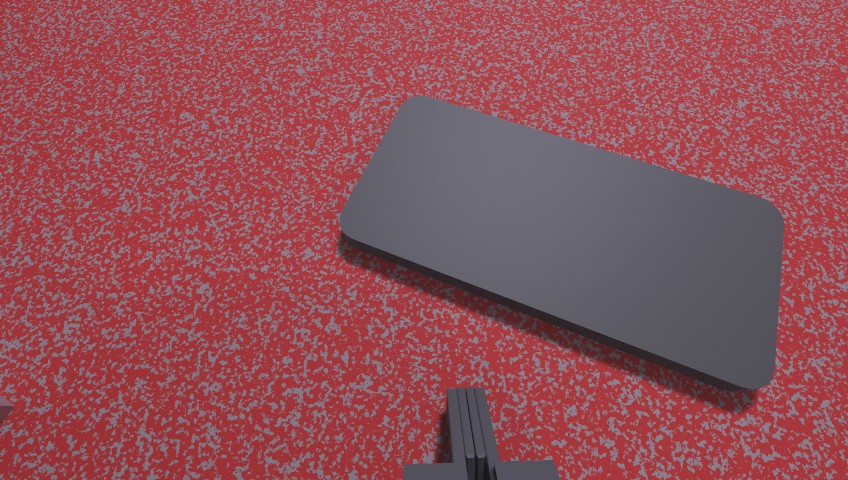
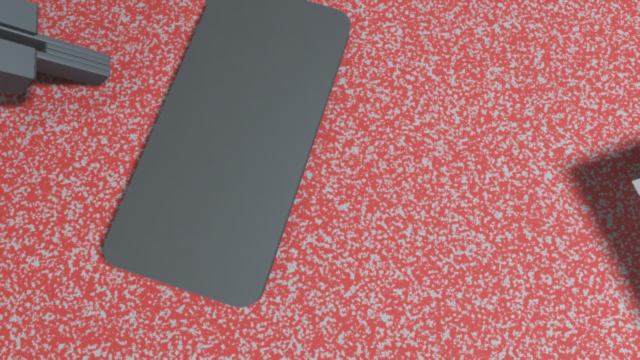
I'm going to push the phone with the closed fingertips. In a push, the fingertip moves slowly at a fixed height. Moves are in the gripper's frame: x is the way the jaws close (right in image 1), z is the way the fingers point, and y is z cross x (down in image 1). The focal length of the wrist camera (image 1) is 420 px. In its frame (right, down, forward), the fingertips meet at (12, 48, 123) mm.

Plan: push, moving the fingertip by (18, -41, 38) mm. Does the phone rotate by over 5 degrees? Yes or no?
Yes

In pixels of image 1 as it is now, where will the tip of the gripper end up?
(506, 230)

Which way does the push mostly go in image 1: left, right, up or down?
up

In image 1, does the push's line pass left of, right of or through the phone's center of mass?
Left of it

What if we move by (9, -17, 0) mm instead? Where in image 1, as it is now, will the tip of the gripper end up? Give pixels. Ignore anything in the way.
(497, 353)

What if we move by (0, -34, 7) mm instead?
(464, 288)

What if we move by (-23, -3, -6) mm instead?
(383, 410)

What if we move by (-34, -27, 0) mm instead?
(342, 326)
